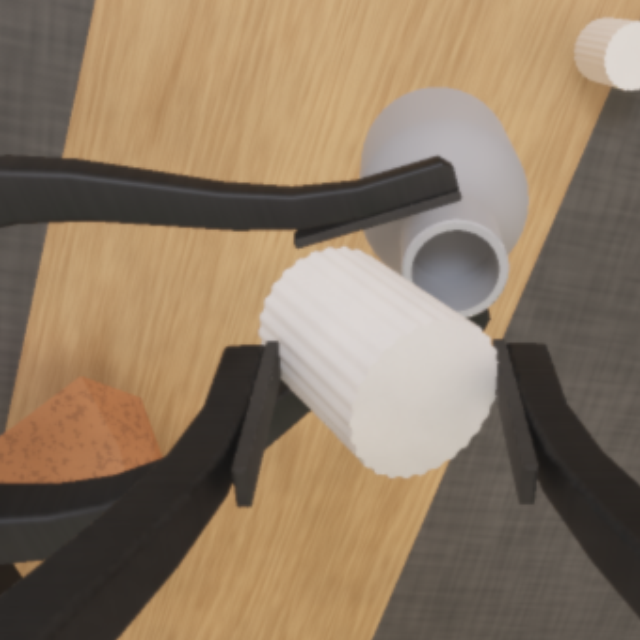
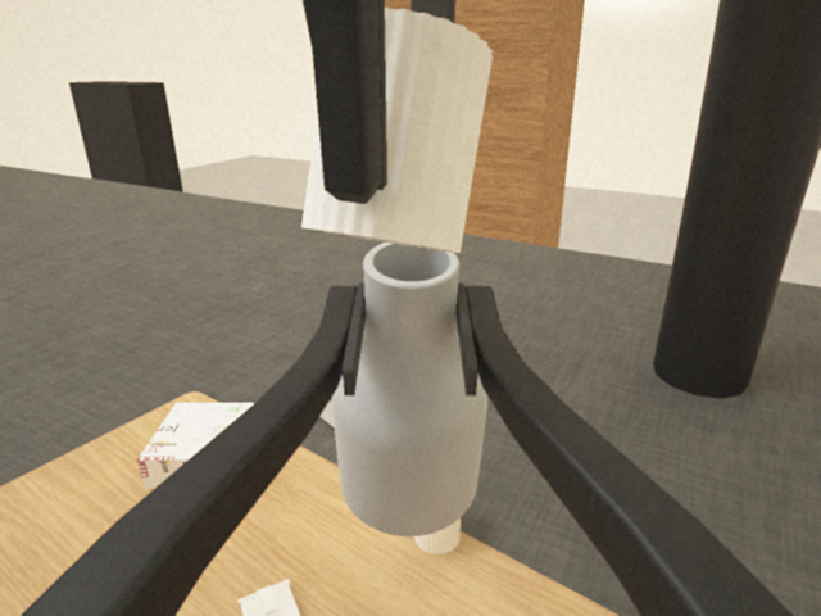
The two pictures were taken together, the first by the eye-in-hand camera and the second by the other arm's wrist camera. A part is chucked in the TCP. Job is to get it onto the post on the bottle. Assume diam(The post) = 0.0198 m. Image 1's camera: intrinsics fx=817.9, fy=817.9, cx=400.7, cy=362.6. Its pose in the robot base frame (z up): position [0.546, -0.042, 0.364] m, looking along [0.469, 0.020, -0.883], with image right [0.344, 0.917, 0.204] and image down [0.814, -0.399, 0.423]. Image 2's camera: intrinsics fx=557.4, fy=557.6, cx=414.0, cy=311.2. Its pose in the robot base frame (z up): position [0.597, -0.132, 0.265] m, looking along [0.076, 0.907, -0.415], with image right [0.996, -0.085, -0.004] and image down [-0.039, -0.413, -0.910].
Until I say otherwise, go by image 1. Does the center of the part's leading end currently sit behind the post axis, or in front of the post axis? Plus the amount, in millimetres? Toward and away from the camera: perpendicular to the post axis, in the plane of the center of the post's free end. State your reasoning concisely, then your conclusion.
Image 1: leading end at (328, 318), post at (455, 271)
Image 2: leading end at (381, 240), post at (411, 260)
Let g be the gap along the axis, d the offset away from image 1's camera, and s the offset to the right in image 1
s ≈ -22.3 mm
In image 1 it looks 3.7 mm out along the axis: 0.4 g + 0.9 d + 0.17 s = 3.7
In image 2 it looks 3.1 mm out along the axis: 0.86 g - 0.13 d + 0.5 s = 3.1
Solving: g = 16.7 mm, d = 0.9 mm
=> Behind, 0.9 mm
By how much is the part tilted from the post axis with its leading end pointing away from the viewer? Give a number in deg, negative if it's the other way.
-1
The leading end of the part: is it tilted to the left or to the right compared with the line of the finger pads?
Left
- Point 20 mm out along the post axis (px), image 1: (464, 320)
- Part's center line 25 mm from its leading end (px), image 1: (409, 385)
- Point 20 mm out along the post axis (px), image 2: (412, 167)
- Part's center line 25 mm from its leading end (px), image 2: (406, 78)
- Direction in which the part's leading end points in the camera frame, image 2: [-0.16, 0.98, 0.10]
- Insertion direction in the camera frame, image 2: [-0.01, 0.81, 0.59]
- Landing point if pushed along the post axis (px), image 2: (383, 324)
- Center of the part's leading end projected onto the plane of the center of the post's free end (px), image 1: (334, 278)
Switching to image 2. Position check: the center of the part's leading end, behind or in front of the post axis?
In front
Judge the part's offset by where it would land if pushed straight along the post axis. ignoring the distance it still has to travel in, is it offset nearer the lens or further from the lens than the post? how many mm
nearer the lens, 21.7 mm
